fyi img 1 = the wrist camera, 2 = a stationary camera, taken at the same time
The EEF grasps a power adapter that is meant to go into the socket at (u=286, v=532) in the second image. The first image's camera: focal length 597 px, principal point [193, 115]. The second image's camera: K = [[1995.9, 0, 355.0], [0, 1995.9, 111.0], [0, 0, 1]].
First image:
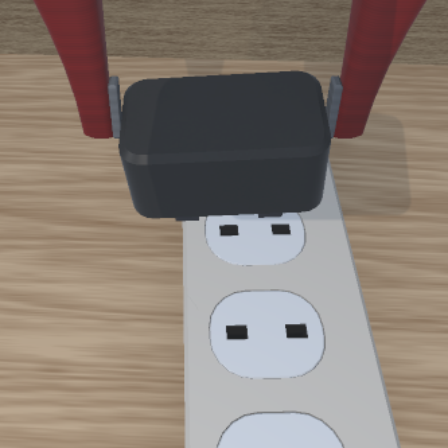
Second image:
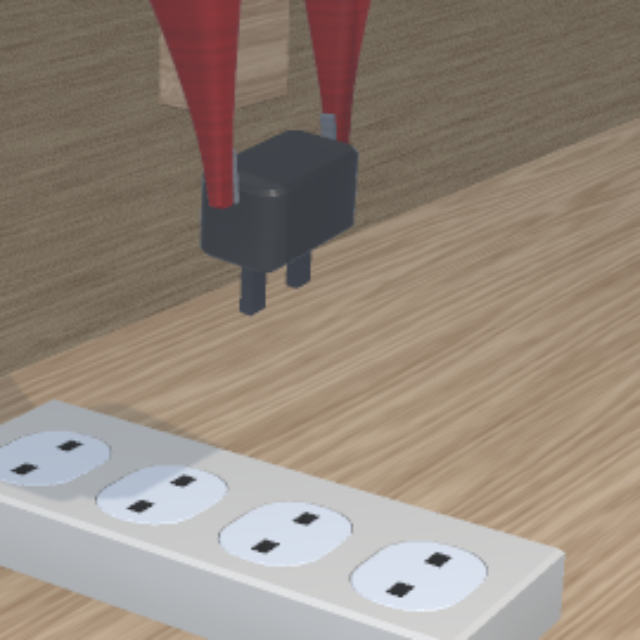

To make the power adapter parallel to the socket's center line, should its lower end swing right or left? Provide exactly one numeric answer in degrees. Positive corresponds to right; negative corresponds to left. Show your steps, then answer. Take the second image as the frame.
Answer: Lower end at [275, 297]
30 mm back along its center line: [280, 197]
If it were straight, that would be at [278, 193]
The difference has a component of 2.0 px right
At about 3.69 px/mm, that's 2.0 / 3.69 = 0.5 mm
Its upper end leans asin(0.5 / 30) = 1° that way, so its lower end points left
Answer: 1
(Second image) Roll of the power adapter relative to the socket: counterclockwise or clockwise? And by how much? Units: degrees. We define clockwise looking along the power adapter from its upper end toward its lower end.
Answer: Clockwise, 1°
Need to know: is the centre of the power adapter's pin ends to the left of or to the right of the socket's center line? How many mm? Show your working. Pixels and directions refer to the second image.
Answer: Lower end at [275, 297], socket at [286, 532]
Gap along the axis ≈ 79.3 mm
Pushed straight in, it lands at [267, 560]
Its miss has a component of 18.0 px left
Scale that way ≈ 3.45 px/mm
Offset = 18.0 / 3.45 = 5.2 mm
Answer: Left, 5.2 mm
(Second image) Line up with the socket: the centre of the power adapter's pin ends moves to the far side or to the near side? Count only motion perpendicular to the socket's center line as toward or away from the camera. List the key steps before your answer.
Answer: The second image: lower end at [275, 297], socket at [286, 532]
The first image: lower end at [228, 213], socket at [266, 331]
Let g be the gap along the axis, d the offset away from the second image's camera, and s the offset to the right in the second image
s ≈ -5.2 mm
In the second image it looks 63.2 mm out along the axis: 0.9 g + 0.44 d = 63.2
In the first image it looks -15.7 mm across the axis (right is positive): 0.66 d + 0.75 s = -15.7
Solving: g = 79.0 mm, d = -17.9 mm
Answer: Far side
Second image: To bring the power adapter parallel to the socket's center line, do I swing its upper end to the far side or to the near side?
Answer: Far side
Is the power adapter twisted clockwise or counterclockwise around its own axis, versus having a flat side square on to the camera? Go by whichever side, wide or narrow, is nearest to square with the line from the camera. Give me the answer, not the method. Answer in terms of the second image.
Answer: Clockwise
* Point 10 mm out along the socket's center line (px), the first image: [269, 318]
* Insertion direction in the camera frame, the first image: [0.00, 0.72, 0.70]
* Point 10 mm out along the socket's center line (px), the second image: [287, 501]
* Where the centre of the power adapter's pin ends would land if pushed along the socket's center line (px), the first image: [219, 346]
